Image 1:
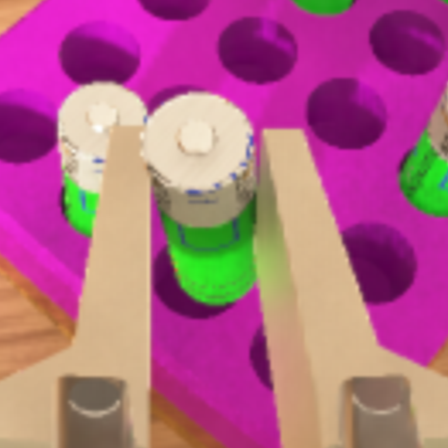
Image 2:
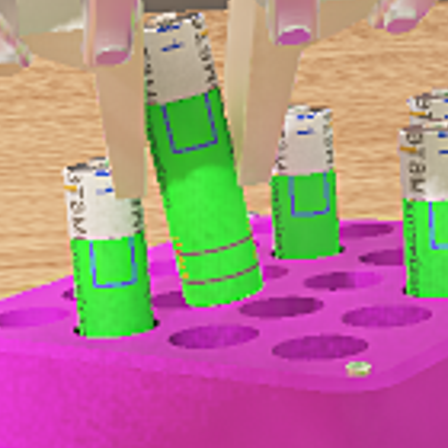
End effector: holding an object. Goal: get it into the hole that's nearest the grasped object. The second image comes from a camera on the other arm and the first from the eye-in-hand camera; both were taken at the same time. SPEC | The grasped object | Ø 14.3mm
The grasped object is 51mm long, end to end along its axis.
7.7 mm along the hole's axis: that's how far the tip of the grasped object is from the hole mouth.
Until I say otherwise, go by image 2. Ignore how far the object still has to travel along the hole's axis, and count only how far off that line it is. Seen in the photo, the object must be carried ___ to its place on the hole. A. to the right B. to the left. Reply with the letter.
B
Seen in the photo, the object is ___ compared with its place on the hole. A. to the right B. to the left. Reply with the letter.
A
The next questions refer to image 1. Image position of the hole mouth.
[198, 275]
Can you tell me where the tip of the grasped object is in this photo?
[217, 265]
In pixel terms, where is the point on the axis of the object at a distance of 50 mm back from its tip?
[196, 140]
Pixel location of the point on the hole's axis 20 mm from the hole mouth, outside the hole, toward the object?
[207, 234]
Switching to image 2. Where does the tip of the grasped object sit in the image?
[225, 294]
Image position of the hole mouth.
[213, 336]
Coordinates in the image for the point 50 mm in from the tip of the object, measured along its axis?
[162, 22]
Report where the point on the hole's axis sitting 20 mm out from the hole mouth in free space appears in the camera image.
[203, 228]
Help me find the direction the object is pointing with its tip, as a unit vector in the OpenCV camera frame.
[0.24, 0.94, 0.22]
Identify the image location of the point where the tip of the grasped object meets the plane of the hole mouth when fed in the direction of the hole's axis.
[228, 335]
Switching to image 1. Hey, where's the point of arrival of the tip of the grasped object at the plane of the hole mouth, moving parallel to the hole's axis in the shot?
[213, 279]
